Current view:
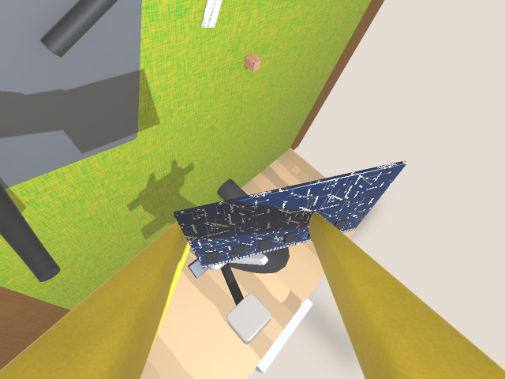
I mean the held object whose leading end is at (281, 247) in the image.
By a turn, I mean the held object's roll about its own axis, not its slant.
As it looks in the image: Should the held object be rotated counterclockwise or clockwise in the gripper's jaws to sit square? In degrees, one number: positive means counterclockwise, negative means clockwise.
-14.5
